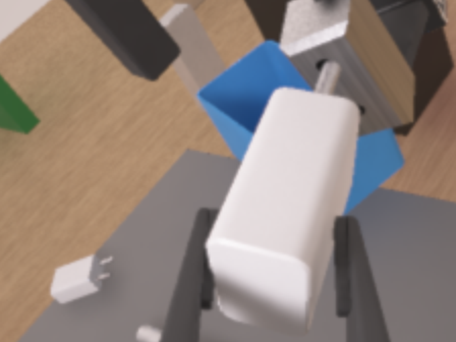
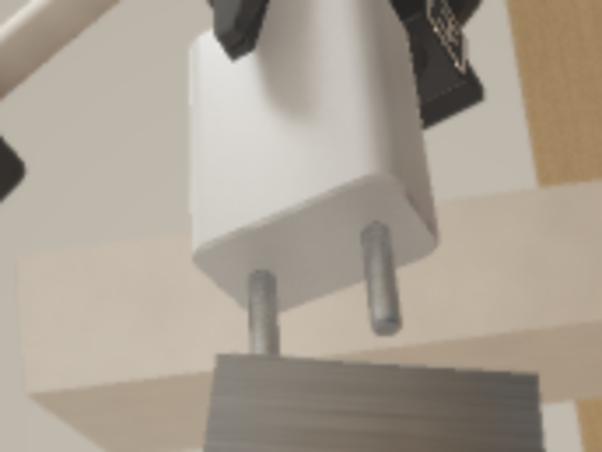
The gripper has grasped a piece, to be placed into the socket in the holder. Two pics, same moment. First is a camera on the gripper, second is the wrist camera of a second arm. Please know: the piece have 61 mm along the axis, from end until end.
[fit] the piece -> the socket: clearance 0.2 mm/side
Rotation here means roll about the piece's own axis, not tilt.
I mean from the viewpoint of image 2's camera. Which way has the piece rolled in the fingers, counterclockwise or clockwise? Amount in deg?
clockwise, 5.7°
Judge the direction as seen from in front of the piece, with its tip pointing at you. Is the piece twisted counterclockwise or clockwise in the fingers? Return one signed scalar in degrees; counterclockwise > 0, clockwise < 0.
-5.7
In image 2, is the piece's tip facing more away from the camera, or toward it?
toward
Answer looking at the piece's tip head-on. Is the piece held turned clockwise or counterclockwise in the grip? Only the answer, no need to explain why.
clockwise
